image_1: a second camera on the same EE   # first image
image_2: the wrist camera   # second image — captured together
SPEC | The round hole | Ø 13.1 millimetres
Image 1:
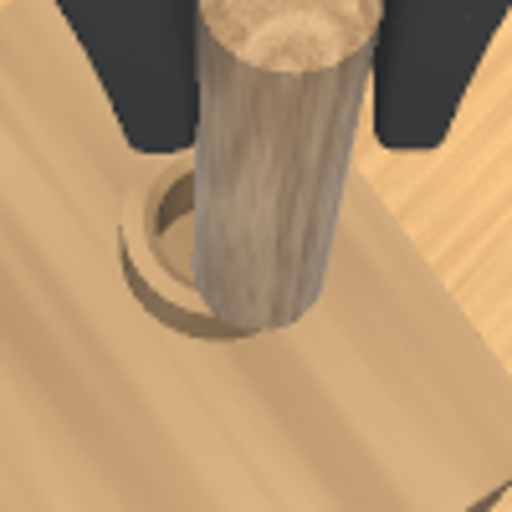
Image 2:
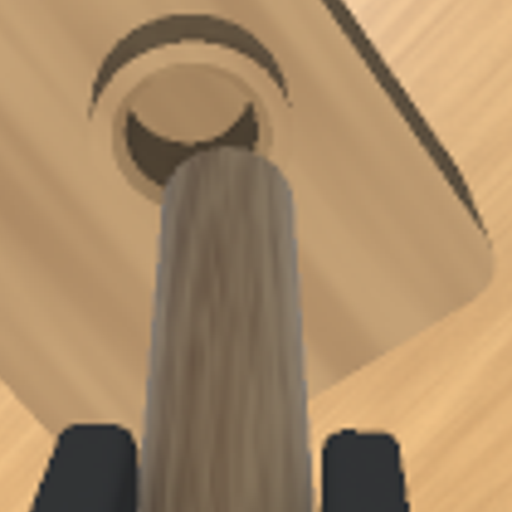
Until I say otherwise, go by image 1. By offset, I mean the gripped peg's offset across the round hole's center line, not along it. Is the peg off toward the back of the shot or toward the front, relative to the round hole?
Toward the front
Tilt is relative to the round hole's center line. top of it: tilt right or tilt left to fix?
right
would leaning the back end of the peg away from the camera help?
yes
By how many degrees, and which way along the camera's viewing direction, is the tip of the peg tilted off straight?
2° away from the camera
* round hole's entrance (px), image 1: (222, 220)
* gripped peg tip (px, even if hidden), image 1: (259, 272)
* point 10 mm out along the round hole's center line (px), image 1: (229, 184)
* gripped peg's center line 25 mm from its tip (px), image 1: (268, 185)
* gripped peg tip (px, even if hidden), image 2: (228, 200)
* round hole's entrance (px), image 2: (192, 138)
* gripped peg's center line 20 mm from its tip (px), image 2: (227, 302)
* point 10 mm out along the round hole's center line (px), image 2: (195, 180)
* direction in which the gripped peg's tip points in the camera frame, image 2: [-0.04, -0.46, 0.89]
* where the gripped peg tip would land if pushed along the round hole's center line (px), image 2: (227, 192)
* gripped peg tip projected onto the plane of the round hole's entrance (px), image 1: (257, 277)
